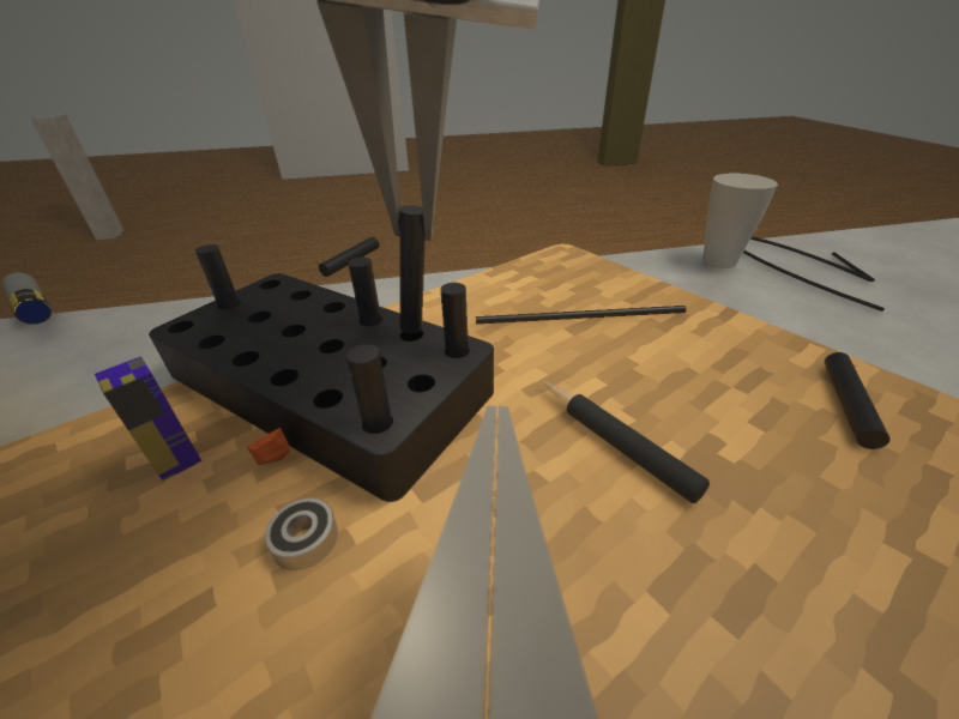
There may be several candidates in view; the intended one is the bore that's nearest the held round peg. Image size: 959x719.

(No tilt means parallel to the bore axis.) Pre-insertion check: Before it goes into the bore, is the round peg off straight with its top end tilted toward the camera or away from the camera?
Its top end is tilted 2° toward the camera.
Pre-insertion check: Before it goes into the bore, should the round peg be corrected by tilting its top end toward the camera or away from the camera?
Its top end should be tilted 2° away from the camera.
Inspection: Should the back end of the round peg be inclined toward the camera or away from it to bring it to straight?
The back end should be inclined 2° away from the camera.
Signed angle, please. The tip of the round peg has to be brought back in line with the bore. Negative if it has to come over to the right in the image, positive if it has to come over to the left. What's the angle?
-7°
